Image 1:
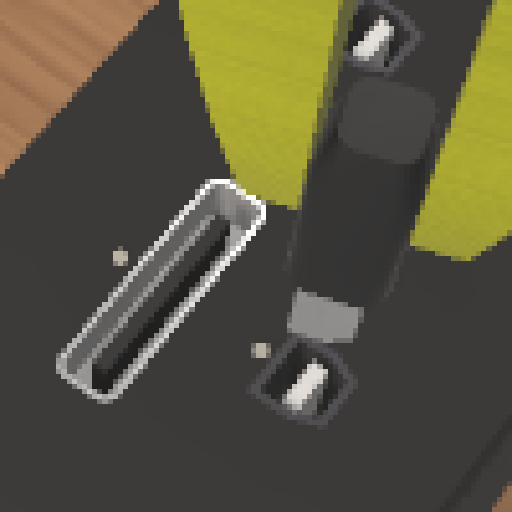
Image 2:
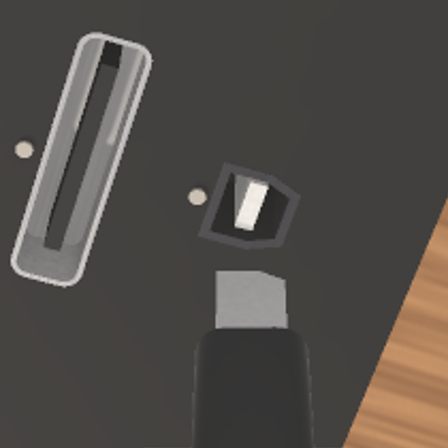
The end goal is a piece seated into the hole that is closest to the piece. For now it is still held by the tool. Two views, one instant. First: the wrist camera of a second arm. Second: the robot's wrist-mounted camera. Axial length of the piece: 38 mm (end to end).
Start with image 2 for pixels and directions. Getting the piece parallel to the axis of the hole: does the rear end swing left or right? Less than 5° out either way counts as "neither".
neither
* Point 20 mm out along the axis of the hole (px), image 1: (330, 302)
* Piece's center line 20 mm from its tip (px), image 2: (252, 424)
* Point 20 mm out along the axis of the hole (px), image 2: (251, 313)
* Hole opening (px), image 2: (251, 210)
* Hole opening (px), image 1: (306, 382)
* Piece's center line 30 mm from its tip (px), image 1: (373, 164)
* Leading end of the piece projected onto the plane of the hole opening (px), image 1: (306, 381)
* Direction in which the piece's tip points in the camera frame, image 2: [-0.01, -0.36, 0.93]
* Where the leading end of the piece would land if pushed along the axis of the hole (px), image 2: (251, 209)
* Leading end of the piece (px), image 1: (327, 310)
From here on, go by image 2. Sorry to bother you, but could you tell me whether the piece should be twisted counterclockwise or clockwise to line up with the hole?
Clockwise
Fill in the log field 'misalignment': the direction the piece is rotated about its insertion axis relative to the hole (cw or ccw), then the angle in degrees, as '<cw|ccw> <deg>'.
ccw 18
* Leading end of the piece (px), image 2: (251, 300)
